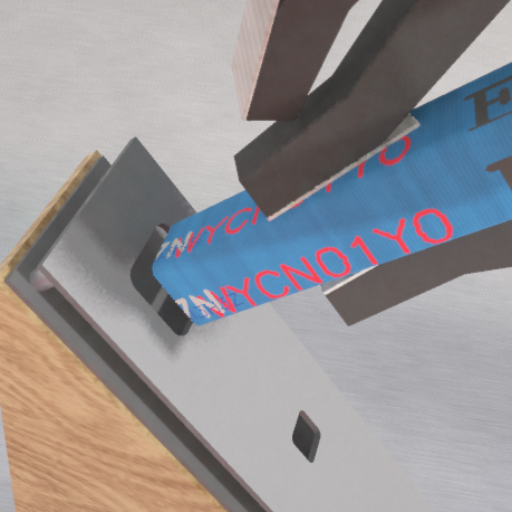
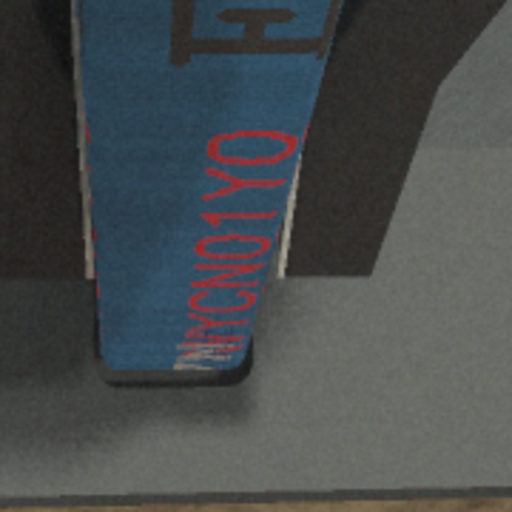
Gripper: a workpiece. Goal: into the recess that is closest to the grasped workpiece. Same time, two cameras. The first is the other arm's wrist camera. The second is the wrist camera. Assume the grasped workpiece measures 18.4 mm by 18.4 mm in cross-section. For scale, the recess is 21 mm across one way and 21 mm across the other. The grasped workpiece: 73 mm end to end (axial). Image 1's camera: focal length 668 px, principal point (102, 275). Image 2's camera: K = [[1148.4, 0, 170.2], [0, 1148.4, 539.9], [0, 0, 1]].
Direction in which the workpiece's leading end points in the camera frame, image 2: [-0.03, 0.20, 0.98]
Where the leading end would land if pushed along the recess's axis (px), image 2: (171, 312)
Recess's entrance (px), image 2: (172, 309)
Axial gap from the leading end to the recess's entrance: 4.1 mm
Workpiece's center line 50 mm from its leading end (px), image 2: (192, 73)
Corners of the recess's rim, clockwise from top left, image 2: (91, 233), (249, 231), (253, 386), (94, 389)
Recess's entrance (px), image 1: (172, 278)
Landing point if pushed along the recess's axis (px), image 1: (171, 279)
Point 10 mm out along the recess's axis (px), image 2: (175, 287)
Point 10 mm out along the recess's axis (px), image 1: (204, 268)
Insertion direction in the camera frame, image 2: [-0.03, 0.08, 1.00]
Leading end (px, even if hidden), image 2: (172, 303)

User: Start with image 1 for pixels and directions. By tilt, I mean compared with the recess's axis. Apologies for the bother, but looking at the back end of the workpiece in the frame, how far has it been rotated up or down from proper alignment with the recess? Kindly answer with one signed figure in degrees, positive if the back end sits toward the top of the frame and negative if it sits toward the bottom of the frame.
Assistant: +3.2°

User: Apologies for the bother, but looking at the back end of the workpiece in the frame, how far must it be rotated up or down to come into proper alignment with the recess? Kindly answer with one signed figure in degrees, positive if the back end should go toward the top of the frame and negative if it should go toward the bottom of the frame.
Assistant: -3.2°
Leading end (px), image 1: (184, 275)
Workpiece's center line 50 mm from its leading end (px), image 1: (401, 185)

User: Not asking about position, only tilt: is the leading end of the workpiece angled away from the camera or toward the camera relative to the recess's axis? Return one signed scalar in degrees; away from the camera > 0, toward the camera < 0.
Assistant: -6.1

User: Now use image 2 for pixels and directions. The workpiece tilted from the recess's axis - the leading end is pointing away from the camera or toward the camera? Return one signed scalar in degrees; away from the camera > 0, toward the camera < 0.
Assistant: -6.8

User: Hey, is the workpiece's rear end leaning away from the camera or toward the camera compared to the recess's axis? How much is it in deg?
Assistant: Away, 6.8 degrees
